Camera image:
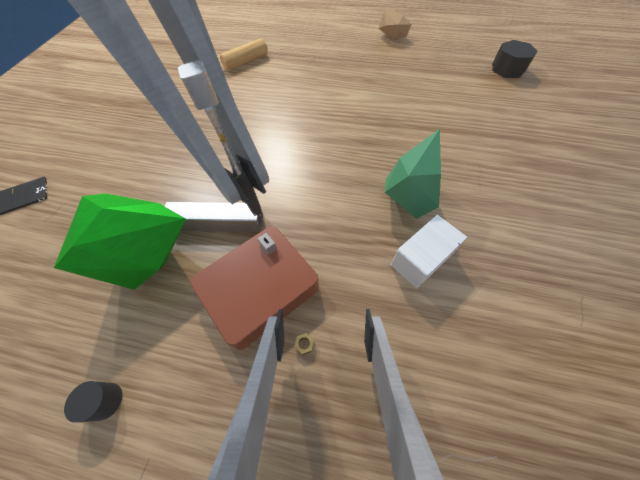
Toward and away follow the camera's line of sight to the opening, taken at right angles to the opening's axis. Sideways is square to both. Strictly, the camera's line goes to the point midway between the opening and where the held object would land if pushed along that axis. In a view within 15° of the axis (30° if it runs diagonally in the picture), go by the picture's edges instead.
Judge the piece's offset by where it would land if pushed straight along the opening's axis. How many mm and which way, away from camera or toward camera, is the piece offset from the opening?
5.4 mm toward the camera.
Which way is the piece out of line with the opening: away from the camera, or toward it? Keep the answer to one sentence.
It is out of line toward the camera.
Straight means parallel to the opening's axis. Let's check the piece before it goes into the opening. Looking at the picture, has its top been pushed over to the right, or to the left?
Left
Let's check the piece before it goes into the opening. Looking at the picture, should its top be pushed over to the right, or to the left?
Right
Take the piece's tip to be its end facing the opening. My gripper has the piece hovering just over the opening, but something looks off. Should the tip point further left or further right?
Further left.
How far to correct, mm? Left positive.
1.3 mm
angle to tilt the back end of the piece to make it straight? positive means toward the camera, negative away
+4°
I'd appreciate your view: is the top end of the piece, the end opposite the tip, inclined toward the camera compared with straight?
No
